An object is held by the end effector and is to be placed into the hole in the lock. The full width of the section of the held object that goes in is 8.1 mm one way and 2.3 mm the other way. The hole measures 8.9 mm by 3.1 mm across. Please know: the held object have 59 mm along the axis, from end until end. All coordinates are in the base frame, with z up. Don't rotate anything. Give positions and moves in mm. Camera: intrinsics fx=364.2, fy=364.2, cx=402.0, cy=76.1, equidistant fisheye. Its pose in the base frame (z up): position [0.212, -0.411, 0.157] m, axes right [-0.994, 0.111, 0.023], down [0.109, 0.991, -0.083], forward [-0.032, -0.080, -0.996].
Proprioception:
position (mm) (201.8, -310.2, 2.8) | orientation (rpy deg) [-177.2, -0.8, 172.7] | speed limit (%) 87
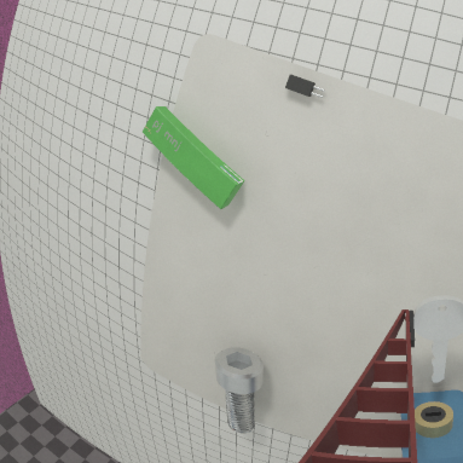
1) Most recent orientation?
[-177.2, -0.8, 172.7]

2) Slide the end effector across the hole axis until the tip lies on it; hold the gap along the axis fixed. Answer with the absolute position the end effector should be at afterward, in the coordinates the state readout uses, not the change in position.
(202.7, -310.3, 1.7)
